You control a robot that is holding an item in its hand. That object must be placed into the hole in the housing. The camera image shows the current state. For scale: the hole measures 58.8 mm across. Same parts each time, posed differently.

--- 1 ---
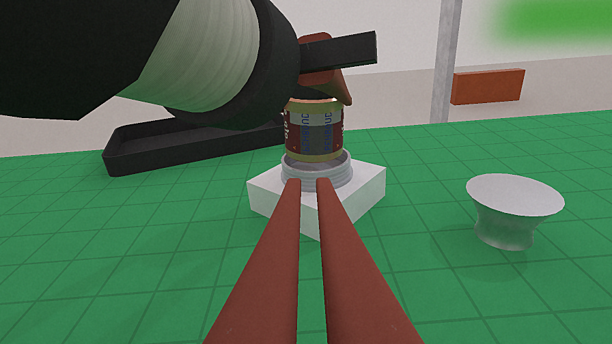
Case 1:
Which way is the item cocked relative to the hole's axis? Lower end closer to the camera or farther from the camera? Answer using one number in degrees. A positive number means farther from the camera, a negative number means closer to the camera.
0
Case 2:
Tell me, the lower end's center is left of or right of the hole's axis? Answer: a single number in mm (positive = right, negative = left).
-1
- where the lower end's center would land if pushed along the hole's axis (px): (314, 157)
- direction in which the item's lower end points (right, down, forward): [0.02, 0.90, 0.44]
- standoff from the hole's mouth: 6 mm

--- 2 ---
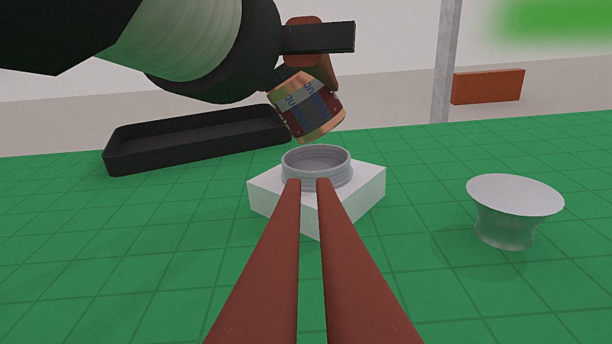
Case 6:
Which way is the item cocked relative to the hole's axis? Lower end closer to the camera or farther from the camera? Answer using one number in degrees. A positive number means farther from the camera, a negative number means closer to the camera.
-6
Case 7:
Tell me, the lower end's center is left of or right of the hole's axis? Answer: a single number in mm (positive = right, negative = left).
8
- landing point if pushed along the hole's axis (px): (323, 153)
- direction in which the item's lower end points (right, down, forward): [0.53, 0.80, 0.28]
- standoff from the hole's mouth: 24 mm

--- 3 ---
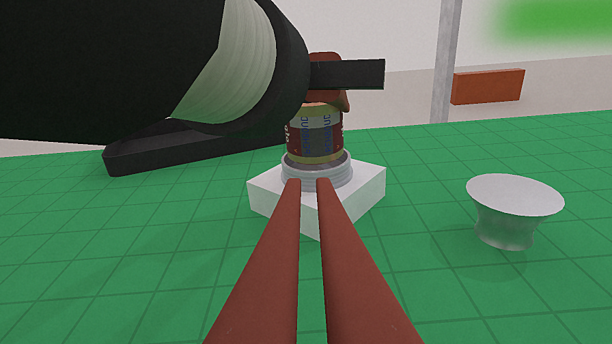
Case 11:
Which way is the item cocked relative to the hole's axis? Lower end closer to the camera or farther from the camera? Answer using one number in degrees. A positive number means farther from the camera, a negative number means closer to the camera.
0
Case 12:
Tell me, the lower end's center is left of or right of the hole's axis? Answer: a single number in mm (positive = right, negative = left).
0
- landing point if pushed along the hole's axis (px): (315, 156)
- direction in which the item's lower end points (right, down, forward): [0.07, 0.90, 0.43]
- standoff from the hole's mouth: 3 mm

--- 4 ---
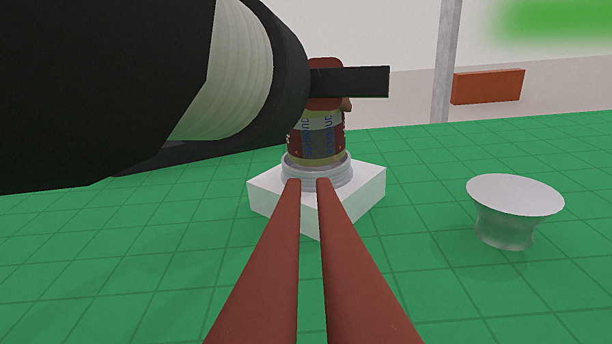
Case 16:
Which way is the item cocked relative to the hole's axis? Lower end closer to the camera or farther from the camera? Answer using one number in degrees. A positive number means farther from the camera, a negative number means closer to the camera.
2
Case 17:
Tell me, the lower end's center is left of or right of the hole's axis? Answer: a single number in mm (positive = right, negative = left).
1
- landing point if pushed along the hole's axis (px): (317, 159)
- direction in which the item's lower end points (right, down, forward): [0.09, 0.88, 0.47]
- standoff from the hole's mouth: 5 mm

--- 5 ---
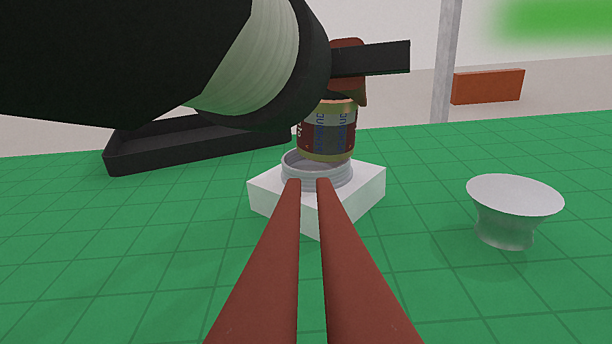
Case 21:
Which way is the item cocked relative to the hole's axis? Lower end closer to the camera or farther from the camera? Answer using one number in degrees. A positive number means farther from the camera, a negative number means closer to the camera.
2
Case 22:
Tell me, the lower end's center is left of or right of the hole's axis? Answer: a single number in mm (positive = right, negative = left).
9
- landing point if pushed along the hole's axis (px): (325, 157)
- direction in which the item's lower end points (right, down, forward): [-0.03, 0.88, 0.47]
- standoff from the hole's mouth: 6 mm

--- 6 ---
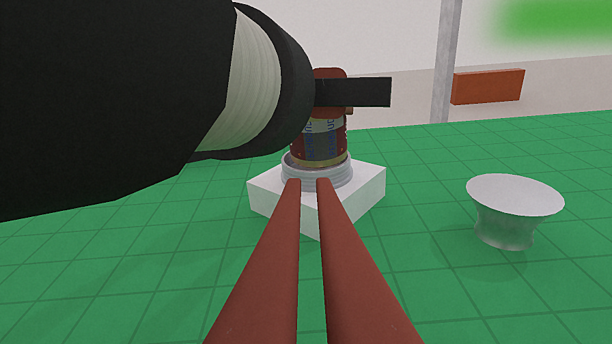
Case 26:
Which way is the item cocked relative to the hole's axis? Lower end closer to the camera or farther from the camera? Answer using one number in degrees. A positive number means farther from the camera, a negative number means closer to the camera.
3
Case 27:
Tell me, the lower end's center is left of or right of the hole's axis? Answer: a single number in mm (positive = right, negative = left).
3
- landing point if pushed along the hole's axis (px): (319, 157)
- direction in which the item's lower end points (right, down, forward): [0.09, 0.87, 0.48]
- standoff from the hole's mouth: 1 mm

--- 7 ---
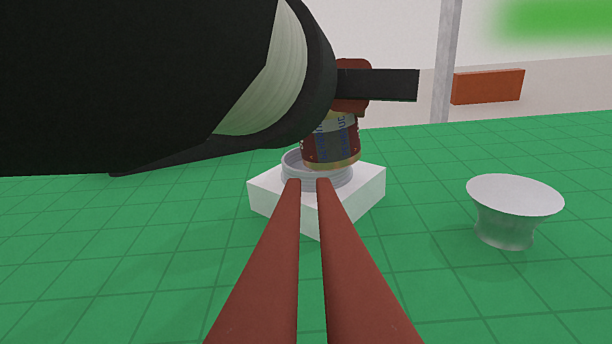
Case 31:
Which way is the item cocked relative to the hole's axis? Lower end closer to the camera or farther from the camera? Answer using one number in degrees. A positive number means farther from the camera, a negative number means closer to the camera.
-2
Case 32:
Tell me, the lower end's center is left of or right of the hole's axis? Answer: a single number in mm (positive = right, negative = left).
15
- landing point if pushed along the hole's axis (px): (332, 162)
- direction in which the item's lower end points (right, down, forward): [0.16, 0.91, 0.39]
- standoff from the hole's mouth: 3 mm
